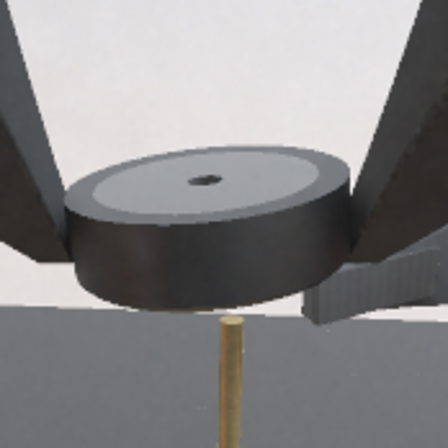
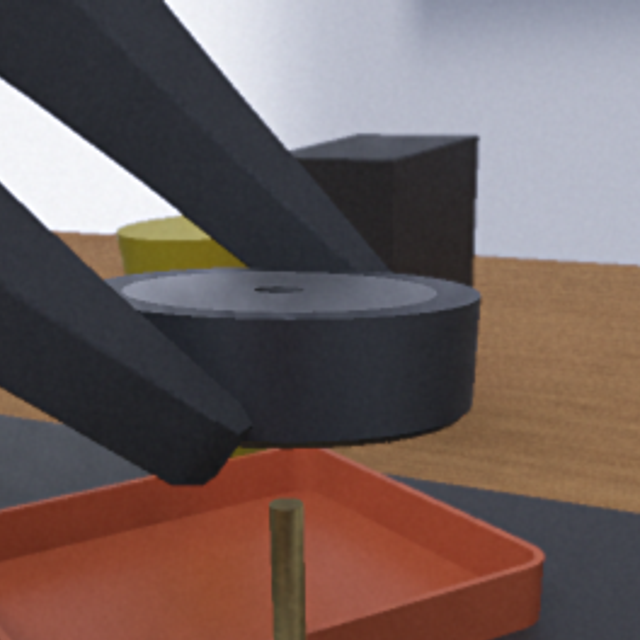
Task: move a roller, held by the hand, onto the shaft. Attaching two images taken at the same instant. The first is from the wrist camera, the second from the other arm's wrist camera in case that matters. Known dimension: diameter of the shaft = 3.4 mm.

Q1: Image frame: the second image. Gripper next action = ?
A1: Tilt the roller's back end 3 degrees left and 4 degrees towards the camera, pivoting on its bottom. Move the roller 0.1 cm right and 0.4 cm towards the camera. Then guide it straight on.
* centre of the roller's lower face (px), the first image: (212, 263)
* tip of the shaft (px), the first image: (231, 319)
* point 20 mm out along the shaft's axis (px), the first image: (235, 175)
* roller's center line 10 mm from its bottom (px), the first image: (205, 187)
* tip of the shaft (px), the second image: (286, 503)
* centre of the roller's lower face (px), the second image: (277, 404)
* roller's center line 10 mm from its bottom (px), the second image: (278, 299)
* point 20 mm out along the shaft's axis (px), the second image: (280, 298)
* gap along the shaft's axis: 0.9 cm
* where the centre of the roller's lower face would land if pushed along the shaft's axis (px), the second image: (279, 491)
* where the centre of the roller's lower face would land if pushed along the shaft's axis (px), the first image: (211, 325)
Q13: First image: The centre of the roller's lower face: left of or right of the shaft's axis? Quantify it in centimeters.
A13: left, 0.3 cm
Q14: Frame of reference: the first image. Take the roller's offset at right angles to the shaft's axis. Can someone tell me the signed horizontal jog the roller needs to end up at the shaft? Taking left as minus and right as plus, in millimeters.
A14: +3 mm
